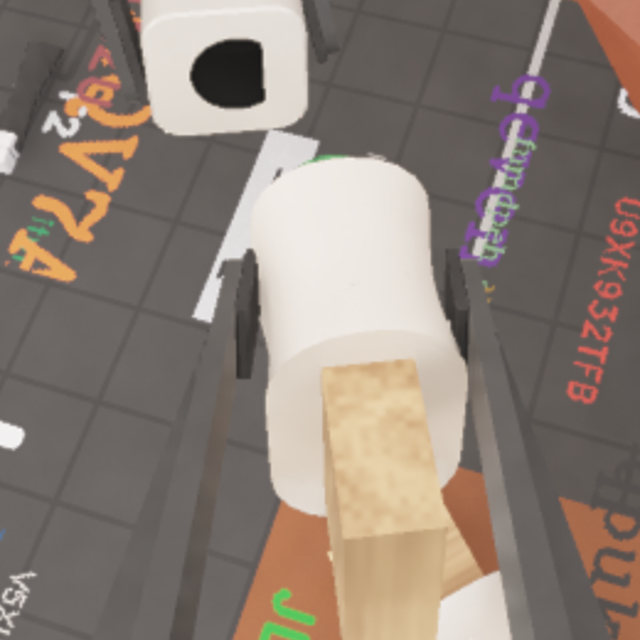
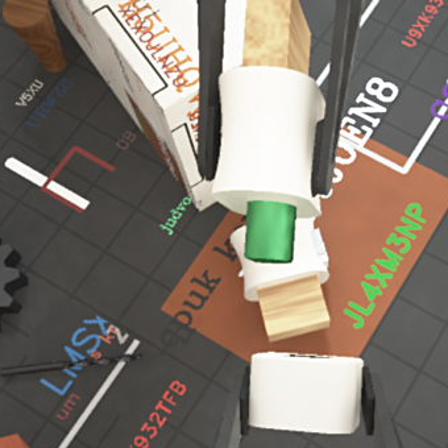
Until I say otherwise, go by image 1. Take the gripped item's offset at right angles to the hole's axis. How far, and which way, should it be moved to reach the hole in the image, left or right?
11.6 mm left

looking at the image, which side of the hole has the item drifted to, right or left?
right

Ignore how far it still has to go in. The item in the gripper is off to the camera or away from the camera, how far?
Away from the camera, 4.1 mm.
